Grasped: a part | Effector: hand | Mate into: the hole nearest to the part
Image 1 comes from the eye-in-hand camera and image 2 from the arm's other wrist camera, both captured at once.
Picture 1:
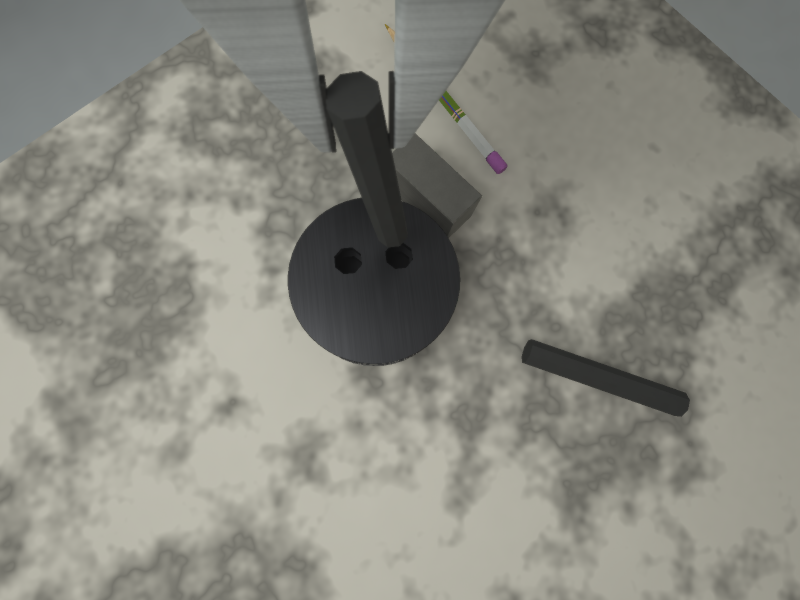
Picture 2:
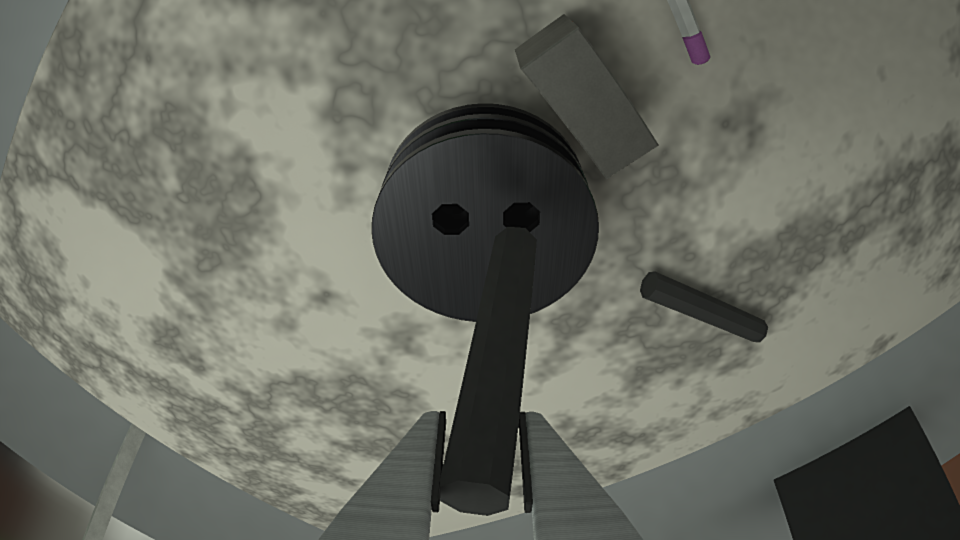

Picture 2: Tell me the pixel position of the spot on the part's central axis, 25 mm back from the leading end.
(509, 287)
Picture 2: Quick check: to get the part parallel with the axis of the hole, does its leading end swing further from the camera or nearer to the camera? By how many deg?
4° nearer
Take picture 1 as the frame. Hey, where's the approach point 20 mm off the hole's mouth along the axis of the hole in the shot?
(400, 244)
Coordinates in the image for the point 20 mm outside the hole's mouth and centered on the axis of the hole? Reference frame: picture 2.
(525, 246)
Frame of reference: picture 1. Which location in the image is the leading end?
(392, 233)
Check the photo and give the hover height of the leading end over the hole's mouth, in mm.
25
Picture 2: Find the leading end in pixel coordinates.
(515, 245)
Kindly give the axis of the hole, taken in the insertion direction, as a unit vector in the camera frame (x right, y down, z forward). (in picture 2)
[0.00, -0.62, 0.78]
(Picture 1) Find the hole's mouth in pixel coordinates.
(399, 255)
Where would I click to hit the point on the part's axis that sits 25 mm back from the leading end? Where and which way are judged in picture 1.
(386, 211)
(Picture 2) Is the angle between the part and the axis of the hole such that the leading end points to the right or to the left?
right
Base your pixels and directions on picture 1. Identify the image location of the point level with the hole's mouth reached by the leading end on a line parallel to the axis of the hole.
(391, 248)
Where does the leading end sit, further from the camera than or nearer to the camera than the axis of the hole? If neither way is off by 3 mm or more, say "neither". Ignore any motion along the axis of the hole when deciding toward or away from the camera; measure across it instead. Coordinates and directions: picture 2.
nearer
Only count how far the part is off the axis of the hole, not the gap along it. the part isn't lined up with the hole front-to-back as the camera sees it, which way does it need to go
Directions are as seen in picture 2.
back, away from the camera
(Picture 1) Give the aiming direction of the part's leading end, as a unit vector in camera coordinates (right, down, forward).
[0.10, 0.23, 0.97]
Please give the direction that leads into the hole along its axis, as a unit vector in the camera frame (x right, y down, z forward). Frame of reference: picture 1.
[-0.05, 0.19, 0.98]
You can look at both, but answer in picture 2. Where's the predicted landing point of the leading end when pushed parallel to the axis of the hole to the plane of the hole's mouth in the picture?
(512, 208)
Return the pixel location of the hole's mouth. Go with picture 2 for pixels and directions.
(521, 218)
